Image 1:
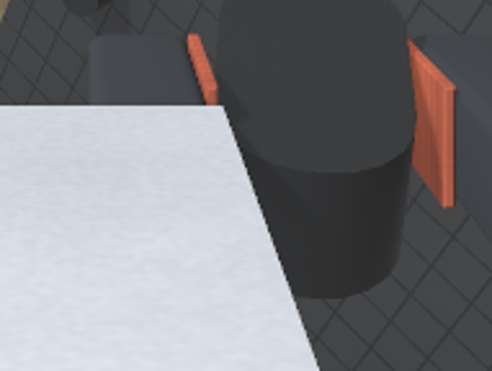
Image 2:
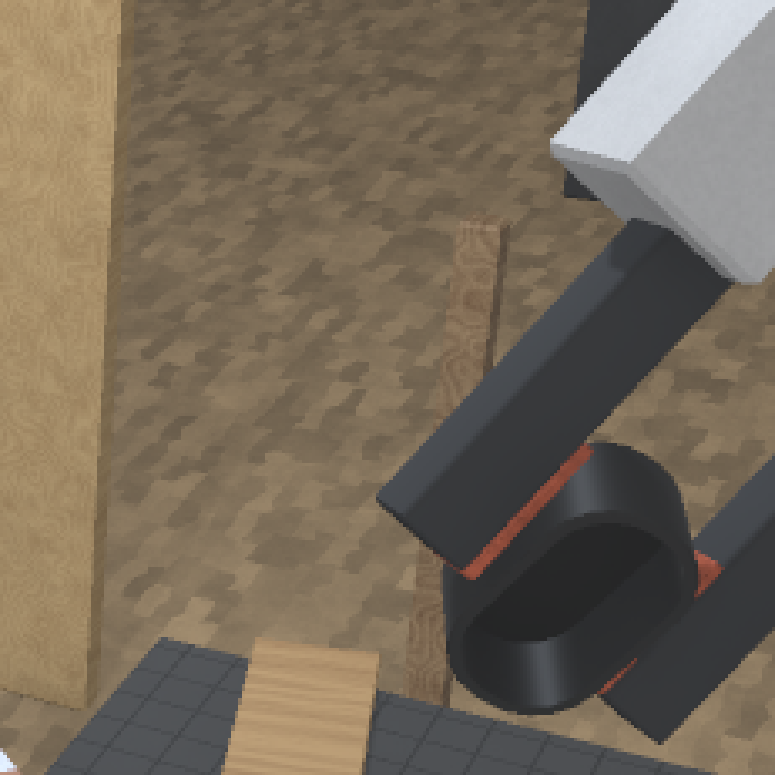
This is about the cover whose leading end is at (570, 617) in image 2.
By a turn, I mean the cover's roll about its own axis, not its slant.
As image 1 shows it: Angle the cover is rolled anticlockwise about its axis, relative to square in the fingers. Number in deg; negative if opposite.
-8
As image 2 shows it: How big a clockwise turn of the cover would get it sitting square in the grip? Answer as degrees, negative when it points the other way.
8
